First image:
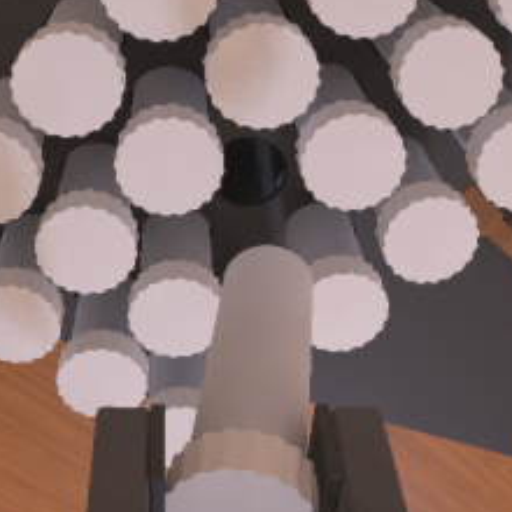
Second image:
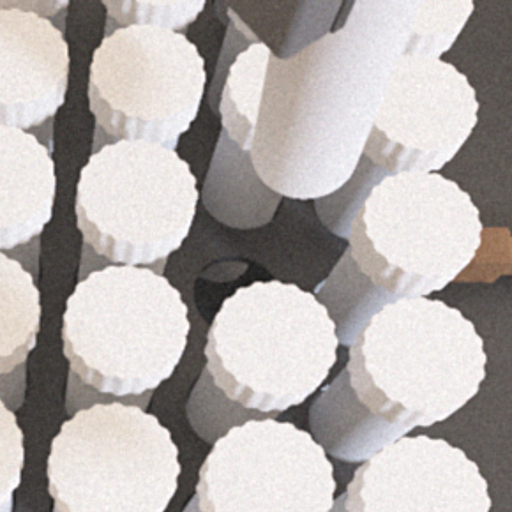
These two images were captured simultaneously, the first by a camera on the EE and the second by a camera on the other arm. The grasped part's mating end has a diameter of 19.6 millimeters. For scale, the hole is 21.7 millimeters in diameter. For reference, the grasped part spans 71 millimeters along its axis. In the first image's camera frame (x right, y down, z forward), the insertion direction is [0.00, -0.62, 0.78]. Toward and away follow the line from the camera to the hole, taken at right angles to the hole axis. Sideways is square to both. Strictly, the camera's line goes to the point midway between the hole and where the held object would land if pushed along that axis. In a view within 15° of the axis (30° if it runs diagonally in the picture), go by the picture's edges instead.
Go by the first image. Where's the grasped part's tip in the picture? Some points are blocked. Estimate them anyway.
x=268, y=282
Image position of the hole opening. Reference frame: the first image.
x=248, y=172
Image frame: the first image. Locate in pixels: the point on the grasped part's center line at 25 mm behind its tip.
x=260, y=349
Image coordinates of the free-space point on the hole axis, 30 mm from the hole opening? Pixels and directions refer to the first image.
x=258, y=225
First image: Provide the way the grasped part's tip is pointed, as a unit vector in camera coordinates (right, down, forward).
[0.16, -0.60, 0.79]
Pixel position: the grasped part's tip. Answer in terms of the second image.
x=303, y=153
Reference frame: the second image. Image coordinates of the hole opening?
x=236, y=295
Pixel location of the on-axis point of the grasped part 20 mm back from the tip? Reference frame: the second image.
x=322, y=87
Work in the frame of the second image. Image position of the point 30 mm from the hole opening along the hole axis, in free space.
x=268, y=230
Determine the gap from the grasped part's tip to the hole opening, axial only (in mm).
56.6 mm
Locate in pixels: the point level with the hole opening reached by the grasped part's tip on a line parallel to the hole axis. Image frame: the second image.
x=234, y=293
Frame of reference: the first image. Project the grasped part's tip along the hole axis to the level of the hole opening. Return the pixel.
x=248, y=170
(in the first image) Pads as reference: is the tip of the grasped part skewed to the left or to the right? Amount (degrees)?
right, 9°
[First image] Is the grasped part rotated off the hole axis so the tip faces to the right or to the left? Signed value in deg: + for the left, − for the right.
-9
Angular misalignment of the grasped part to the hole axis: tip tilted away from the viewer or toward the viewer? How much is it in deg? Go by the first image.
away, 3°
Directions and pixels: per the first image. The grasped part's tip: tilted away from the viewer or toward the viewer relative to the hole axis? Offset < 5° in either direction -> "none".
none
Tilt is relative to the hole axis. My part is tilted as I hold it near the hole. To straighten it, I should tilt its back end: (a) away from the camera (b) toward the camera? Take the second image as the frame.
a
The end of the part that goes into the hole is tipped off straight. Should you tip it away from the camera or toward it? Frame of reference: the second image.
toward
